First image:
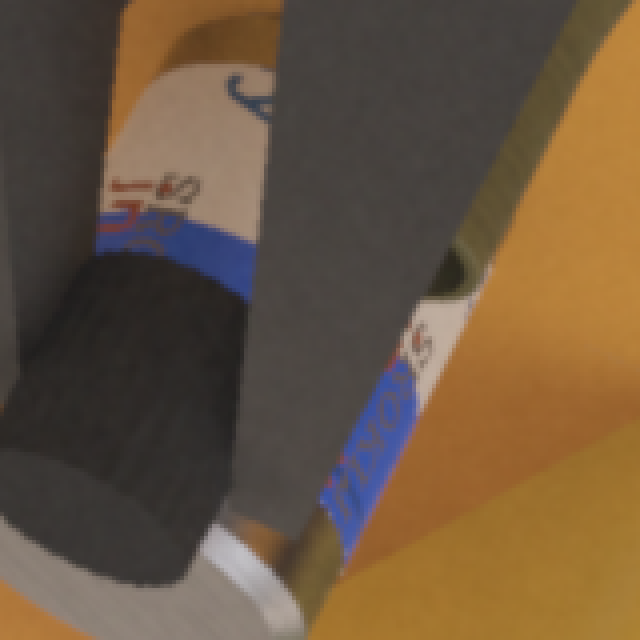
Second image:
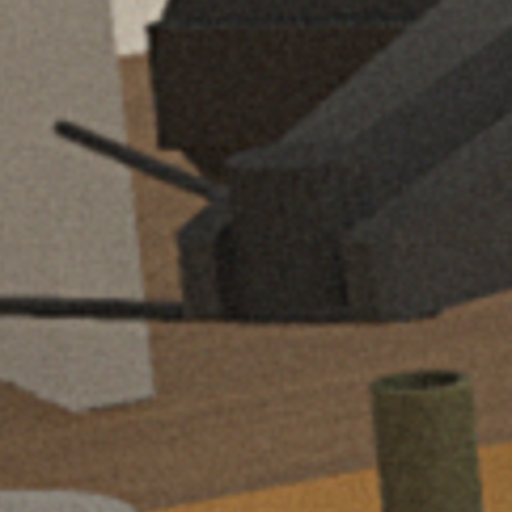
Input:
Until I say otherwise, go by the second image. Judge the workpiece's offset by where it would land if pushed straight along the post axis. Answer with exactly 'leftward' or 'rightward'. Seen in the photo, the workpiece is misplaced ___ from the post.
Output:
leftward
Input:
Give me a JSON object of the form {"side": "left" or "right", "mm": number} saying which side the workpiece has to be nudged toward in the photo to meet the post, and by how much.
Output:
{"side": "right", "mm": 10}
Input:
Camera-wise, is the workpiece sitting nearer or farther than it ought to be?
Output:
farther
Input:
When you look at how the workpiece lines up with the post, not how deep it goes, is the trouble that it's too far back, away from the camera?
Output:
Yes
